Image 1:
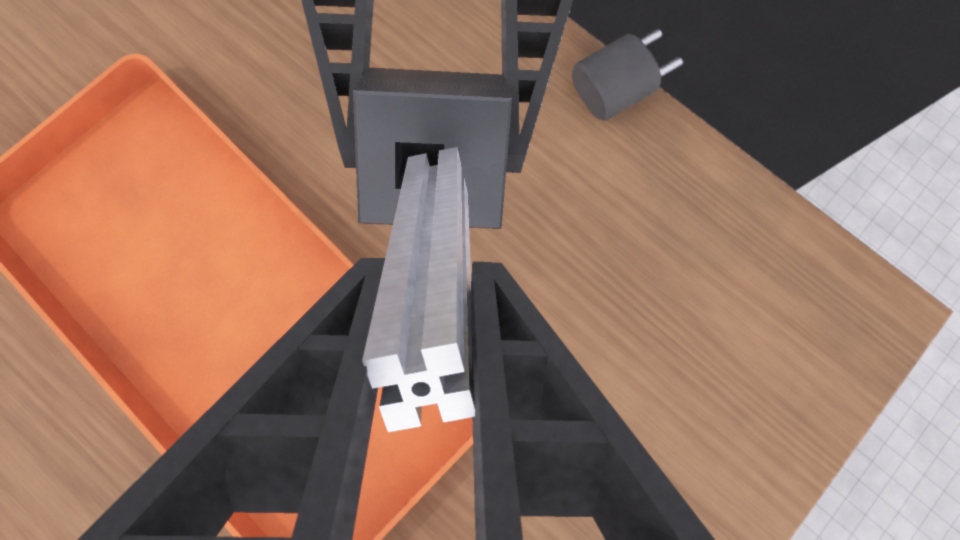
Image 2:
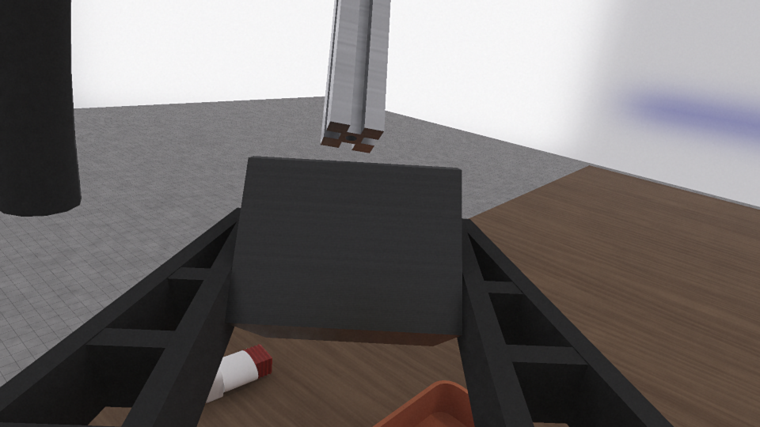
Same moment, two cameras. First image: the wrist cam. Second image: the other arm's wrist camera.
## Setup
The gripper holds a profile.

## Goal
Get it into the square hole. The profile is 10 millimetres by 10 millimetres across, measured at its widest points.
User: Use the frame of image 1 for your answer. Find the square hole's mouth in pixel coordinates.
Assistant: (419, 166)
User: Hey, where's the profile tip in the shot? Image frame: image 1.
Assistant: (438, 175)
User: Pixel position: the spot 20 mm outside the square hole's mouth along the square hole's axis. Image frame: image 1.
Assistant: (413, 201)
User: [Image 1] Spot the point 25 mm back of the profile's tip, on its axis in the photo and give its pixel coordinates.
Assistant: (434, 227)
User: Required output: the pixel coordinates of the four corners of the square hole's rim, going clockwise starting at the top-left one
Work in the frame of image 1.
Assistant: (394, 142), (444, 144), (443, 190), (395, 188)
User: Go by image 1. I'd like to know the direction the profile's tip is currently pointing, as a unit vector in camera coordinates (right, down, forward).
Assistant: [-0.03, -0.48, 0.88]
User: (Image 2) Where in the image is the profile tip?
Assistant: (351, 138)
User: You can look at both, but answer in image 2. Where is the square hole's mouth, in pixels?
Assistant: (371, 196)
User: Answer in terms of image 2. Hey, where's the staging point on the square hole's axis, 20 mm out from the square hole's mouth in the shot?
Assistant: (376, 101)
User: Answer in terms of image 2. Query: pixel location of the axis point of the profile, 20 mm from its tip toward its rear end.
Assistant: (357, 49)
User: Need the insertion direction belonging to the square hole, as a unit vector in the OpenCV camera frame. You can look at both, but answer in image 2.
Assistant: [-0.05, 0.95, -0.31]
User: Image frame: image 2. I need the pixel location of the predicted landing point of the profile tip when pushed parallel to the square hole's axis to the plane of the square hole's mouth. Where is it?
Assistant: (347, 190)
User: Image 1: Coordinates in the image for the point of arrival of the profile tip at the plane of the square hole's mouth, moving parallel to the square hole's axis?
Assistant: (439, 158)
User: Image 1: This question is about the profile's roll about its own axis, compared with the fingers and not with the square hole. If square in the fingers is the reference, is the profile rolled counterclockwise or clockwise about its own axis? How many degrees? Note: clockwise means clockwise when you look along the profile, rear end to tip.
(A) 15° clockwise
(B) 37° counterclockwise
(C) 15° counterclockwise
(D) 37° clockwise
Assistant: C
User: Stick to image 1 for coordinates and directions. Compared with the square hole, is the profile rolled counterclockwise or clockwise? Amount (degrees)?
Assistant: 15° counterclockwise
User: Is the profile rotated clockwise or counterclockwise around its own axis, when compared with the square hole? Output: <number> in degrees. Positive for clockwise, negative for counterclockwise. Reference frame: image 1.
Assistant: -15
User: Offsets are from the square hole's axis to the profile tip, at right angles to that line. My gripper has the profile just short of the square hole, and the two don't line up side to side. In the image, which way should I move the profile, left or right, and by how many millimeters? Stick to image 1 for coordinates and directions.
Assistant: Left, 4.2 mm
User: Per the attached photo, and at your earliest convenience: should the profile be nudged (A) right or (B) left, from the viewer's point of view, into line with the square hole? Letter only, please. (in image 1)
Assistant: B
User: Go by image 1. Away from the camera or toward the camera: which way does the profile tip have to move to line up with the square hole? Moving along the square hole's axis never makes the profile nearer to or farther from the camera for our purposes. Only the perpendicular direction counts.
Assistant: away
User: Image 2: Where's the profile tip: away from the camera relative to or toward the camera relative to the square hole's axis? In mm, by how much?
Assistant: 1.9 mm toward
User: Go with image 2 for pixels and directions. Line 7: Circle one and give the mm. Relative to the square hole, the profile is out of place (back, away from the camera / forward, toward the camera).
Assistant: Forward, toward the camera, 1.9 mm
